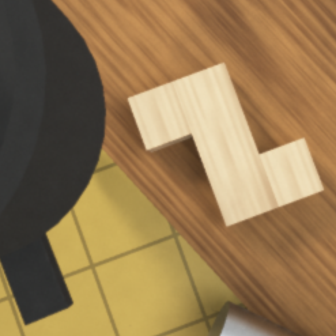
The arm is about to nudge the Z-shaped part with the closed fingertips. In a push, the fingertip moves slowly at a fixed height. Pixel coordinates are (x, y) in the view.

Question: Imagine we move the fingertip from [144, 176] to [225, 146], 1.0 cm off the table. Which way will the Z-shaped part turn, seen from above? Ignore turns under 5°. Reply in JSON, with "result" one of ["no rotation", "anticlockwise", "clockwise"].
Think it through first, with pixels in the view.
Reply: In the view, it goes mostly right.
The center of mass is at [224, 145].
The push's line passes through the center of mass.
Pushing right, through the center of mass, slides it with almost no turn.
Answer: {"result": "no rotation"}
